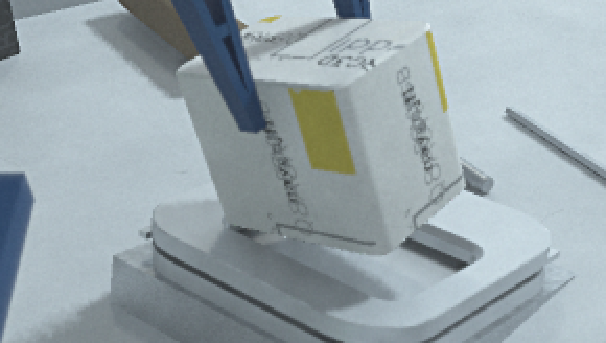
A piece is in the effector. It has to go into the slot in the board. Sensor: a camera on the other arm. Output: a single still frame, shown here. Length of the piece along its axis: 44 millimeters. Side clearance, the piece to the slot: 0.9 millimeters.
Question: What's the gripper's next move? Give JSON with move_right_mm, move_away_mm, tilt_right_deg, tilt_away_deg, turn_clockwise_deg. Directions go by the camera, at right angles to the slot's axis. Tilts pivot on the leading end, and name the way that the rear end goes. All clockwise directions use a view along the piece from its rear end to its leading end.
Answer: {"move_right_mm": 2.7, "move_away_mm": 2.1, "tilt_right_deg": 18, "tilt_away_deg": 4, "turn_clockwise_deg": 0}
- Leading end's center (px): (343, 204)
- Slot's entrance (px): (351, 235)
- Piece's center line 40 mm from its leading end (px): (303, 62)
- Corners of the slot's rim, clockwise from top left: (220, 219), (317, 181), (484, 250), (393, 301)
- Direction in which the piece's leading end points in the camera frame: [0.23, 0.85, 0.48]
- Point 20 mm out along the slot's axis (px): (357, 165)
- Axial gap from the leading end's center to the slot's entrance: 10 mm
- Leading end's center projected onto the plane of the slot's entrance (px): (341, 237)
